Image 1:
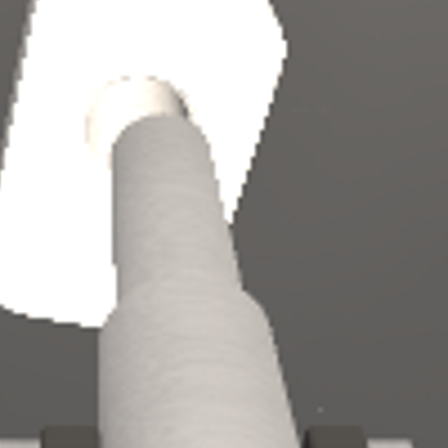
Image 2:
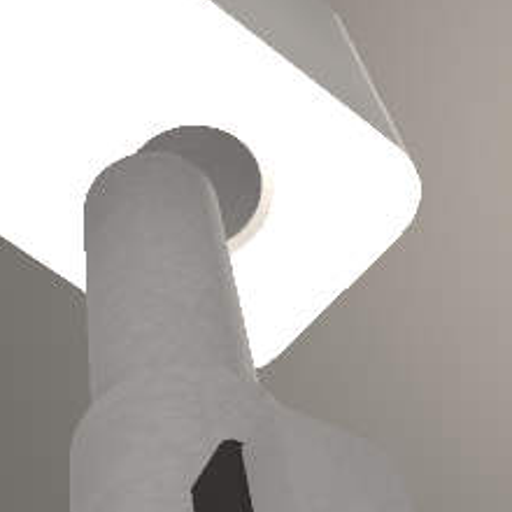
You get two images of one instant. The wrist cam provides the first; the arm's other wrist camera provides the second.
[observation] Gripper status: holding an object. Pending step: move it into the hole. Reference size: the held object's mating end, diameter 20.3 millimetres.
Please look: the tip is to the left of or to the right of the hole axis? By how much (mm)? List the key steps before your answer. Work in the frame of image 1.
Tip at (160, 155), hole at (138, 132)
Gap along the axis ≈ 0.2 mm
Pushed straight in, it lands at (160, 155)
Its miss has a component of 19.7 px right
Scale that way ≈ 5.09 px/mm
Offset = 19.7 / 5.09 = 3.9 mm
=> right, 3.9 mm

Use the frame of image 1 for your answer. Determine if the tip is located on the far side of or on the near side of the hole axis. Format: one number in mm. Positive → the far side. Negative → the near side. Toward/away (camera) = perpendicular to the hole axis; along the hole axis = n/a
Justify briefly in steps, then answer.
Image 1: tip at (160, 155), hole at (138, 132)
Image 2: tip at (149, 206), hole at (192, 194)
Let g be the gap along the axis, d the offset away from image 1's camera, and s the offset to the right in image 1
s ≈ 3.9 mm
In image 1 it looks 4.9 mm out along the axis: 0.43 g + 0.9 d - 0.02 s = 4.9
In image 2 it looks 0.6 mm out along the axis: 0.45 g - 0.45 d + 0.77 s = 0.6
Solving: g = 0.1 mm, d = 5.5 mm
=> +5.5
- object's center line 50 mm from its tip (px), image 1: (178, 297)
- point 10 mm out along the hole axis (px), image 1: (140, 155)
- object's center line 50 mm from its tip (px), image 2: (174, 394)
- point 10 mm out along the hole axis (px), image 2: (198, 225)
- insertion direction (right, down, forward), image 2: [0.00, -0.50, 0.86]
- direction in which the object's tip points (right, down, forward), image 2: [0.00, -0.50, 0.87]
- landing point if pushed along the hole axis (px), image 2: (149, 206)
